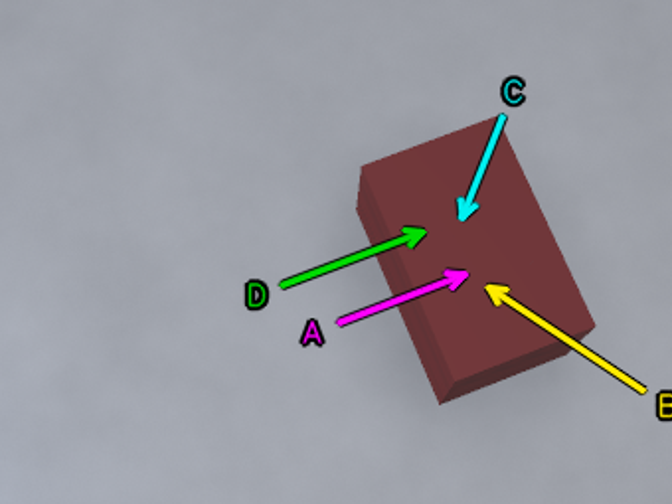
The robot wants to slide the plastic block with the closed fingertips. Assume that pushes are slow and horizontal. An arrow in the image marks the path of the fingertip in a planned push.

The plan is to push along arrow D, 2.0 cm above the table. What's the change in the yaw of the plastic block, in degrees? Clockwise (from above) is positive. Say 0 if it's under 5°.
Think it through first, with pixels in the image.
The push goes from (282, 285) to (422, 232).
In the image, it goes mostly right.
The center of mass is at (467, 264). Projected to the push's height, it's at (465, 268).
The push's line passes above the center of mass.
Pushing right, above the center of mass, turns it clockwise.
Answer: 20
